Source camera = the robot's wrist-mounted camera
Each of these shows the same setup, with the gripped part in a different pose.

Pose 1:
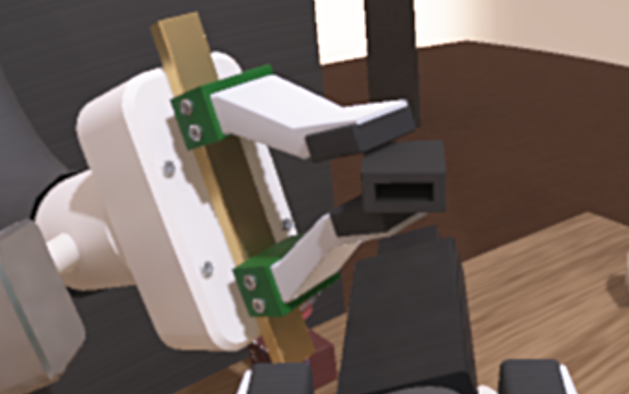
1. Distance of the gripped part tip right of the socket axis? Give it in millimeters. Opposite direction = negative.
+1.6
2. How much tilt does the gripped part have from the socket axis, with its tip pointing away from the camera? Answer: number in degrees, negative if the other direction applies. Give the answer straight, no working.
0
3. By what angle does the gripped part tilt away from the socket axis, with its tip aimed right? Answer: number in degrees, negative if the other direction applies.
0
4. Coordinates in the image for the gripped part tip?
(410, 238)
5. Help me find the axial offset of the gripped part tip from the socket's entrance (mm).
25.3 mm

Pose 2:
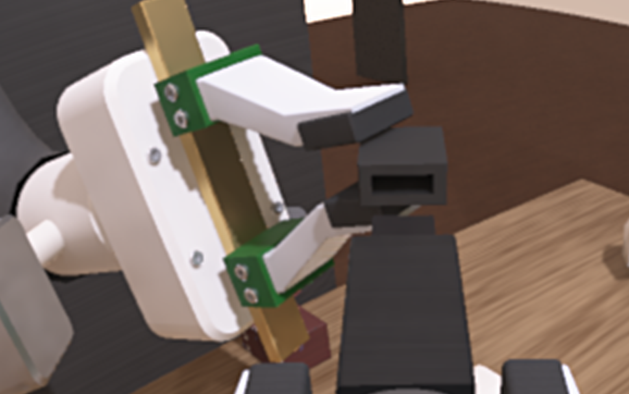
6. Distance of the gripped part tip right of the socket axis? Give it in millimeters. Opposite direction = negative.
0.0
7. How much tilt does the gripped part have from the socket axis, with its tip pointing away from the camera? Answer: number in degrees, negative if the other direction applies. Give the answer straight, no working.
0
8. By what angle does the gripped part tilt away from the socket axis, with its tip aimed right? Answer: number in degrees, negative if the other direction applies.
0
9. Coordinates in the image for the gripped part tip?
(403, 222)
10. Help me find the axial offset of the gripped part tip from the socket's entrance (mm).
18.5 mm

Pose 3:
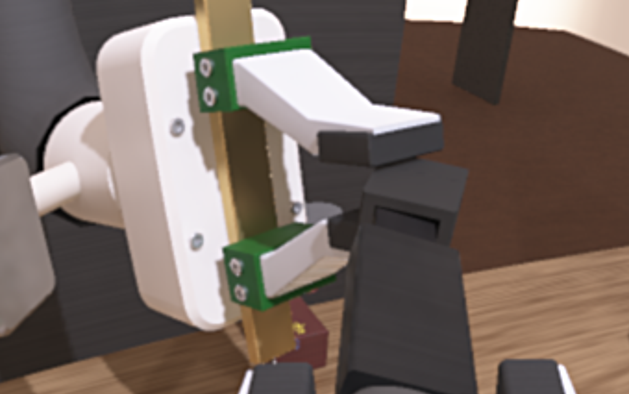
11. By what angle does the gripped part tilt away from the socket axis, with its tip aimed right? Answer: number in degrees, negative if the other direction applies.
-10
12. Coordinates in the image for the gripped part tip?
(403, 222)
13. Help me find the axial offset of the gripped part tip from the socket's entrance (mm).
3.4 mm

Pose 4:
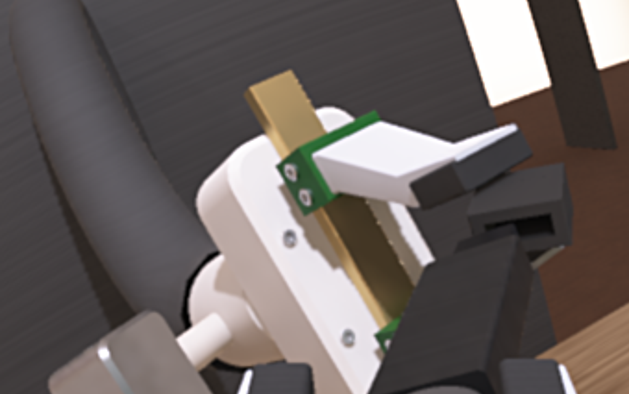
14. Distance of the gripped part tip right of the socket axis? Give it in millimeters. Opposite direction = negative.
-5.7
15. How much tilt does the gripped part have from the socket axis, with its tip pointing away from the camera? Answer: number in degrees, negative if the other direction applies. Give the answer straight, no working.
-2
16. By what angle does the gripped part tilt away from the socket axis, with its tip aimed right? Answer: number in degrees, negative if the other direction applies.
+1
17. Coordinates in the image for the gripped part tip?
(489, 238)
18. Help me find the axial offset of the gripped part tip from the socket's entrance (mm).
1.8 mm

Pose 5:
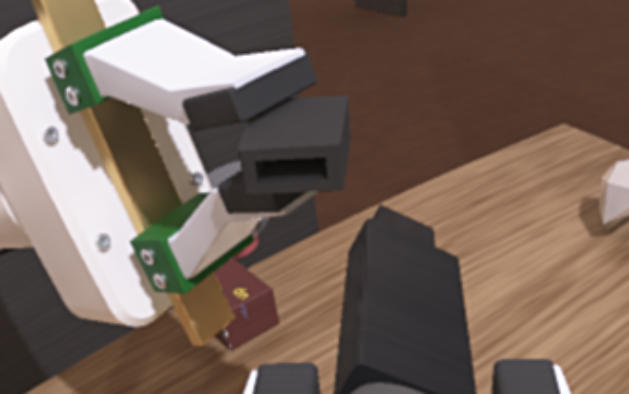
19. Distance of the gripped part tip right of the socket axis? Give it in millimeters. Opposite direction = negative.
+23.3
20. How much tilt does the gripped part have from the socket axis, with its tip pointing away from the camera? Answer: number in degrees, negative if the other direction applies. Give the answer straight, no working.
+6
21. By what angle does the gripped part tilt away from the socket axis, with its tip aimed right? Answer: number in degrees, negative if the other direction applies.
0
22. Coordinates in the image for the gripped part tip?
(403, 222)
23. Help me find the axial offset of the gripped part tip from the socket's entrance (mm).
0.5 mm

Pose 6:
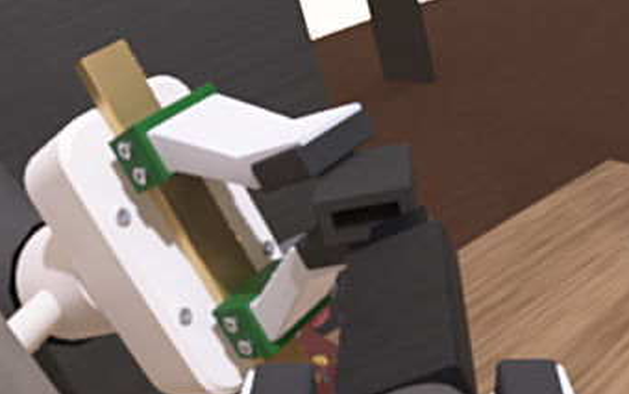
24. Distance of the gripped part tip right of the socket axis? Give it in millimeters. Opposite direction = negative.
+7.1
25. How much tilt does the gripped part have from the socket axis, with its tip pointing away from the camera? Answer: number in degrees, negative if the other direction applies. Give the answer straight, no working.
0
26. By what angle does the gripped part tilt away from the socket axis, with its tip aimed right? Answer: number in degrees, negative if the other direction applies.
0
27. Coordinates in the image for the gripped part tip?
(401, 221)
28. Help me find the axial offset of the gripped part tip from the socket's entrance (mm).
0.2 mm

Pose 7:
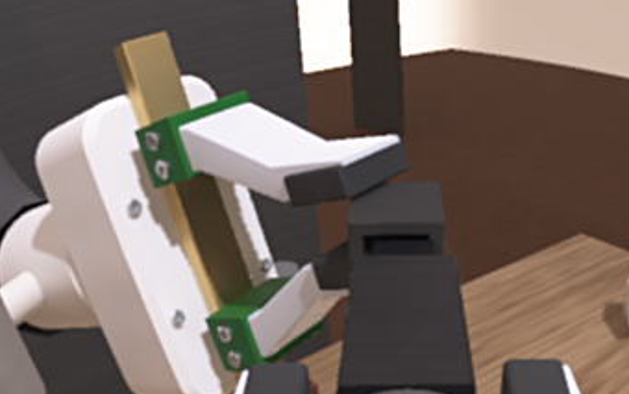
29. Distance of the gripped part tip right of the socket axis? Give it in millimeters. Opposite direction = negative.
+1.7
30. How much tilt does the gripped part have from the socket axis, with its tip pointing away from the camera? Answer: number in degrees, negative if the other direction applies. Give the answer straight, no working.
+1
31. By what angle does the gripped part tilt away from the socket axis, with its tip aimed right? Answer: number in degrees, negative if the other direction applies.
0
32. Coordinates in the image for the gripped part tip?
(404, 247)
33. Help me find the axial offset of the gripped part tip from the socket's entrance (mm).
0.2 mm

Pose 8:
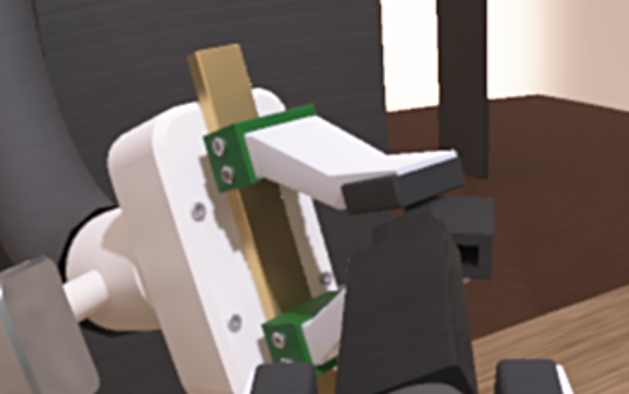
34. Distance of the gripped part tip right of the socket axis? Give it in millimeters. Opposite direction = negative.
-10.0
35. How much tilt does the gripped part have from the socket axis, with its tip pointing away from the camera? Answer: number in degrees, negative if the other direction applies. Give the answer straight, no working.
-6
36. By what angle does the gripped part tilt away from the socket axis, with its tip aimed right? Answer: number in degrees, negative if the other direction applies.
-8
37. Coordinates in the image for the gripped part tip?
(403, 222)
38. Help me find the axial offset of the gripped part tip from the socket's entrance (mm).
2.5 mm
